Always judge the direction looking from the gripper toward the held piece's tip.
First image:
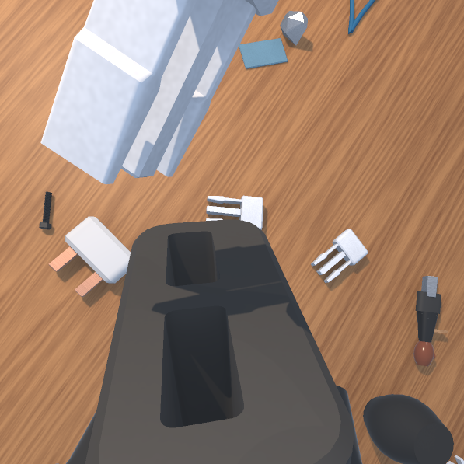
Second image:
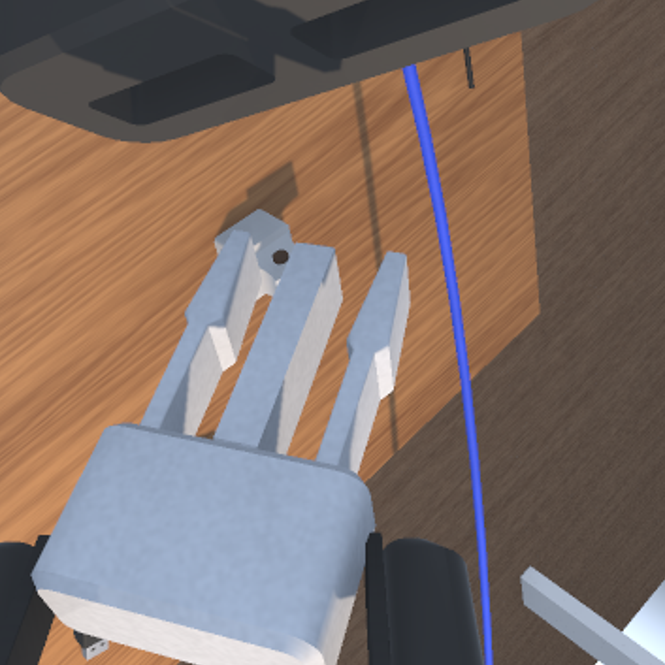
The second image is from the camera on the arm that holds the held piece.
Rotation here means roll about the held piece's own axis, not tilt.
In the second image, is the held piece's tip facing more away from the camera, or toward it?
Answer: away

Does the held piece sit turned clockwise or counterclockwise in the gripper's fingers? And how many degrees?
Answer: counterclockwise, 6 deg
